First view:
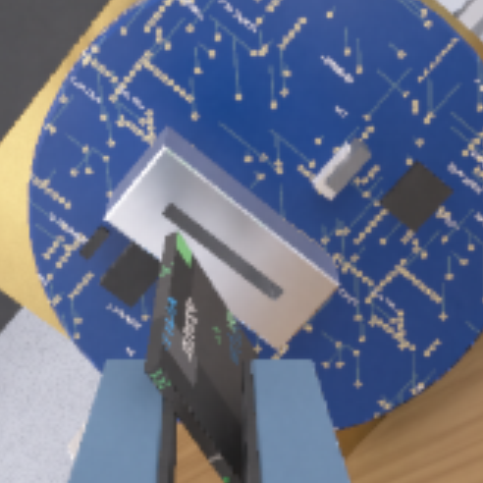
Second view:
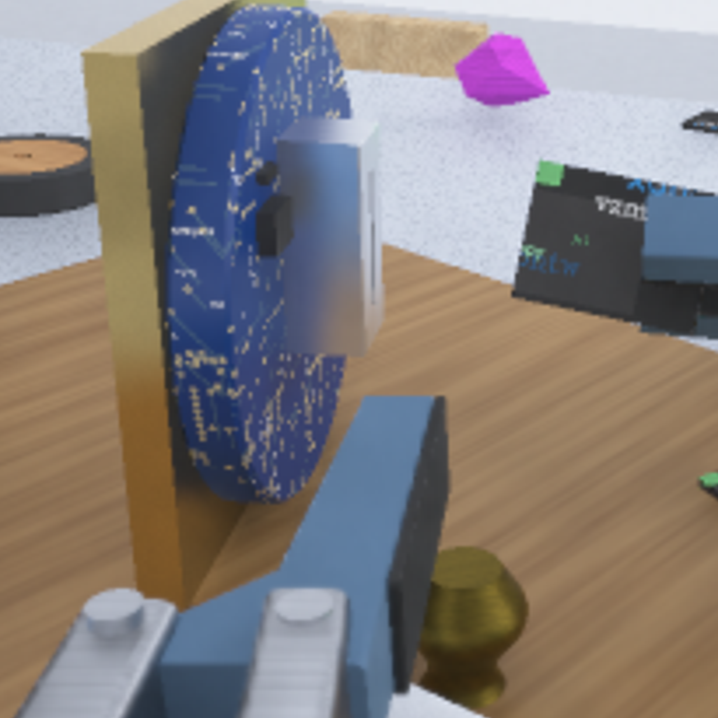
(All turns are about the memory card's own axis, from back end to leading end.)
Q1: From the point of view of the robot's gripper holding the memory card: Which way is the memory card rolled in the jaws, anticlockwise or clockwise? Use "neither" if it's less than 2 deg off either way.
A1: Anticlockwise
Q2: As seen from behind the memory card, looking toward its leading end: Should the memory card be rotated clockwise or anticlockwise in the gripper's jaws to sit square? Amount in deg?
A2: Clockwise, 29 deg
